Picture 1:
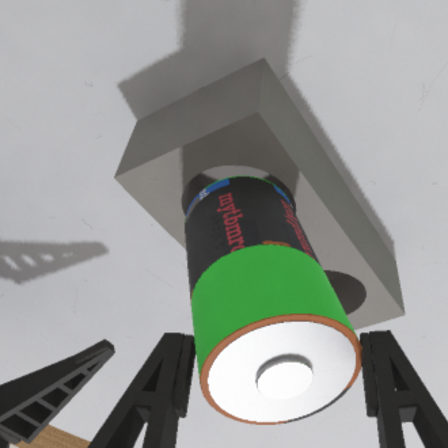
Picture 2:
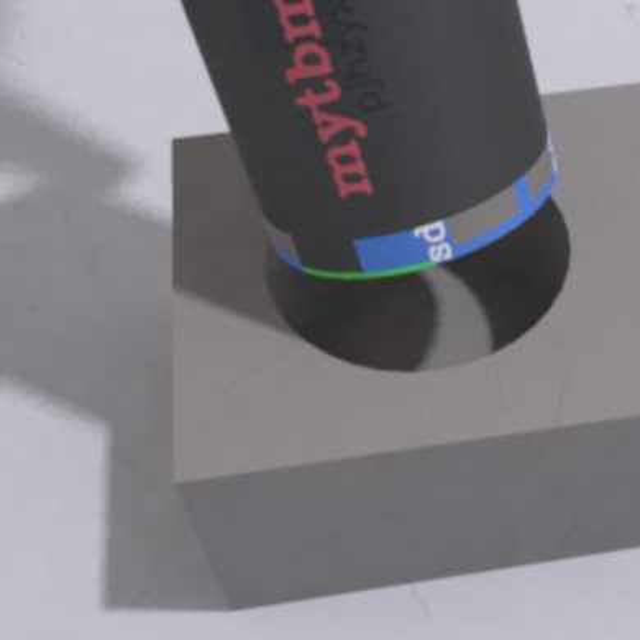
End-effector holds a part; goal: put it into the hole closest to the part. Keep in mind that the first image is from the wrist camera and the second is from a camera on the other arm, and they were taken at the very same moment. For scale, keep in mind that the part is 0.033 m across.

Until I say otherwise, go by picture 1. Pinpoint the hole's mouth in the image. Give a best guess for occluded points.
[238, 208]
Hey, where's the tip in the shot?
[239, 225]
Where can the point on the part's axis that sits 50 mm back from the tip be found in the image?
[272, 340]
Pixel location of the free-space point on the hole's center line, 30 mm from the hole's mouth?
[229, 289]
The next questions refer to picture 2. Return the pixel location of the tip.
[415, 202]
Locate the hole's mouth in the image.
[418, 250]
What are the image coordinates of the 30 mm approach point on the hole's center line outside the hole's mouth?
[391, 45]
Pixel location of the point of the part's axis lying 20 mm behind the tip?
[363, 34]
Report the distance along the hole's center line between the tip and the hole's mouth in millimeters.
7 mm
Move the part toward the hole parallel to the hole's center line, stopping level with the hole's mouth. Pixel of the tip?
[420, 244]
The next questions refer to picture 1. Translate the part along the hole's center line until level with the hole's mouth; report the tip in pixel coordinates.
[241, 208]
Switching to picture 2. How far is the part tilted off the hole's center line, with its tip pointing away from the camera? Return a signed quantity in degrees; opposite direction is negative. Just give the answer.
-20
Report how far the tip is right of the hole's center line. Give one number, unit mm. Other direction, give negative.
0
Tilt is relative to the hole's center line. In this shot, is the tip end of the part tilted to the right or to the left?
It's tilted to the right.
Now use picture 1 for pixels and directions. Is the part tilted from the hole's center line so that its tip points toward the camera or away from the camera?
Away
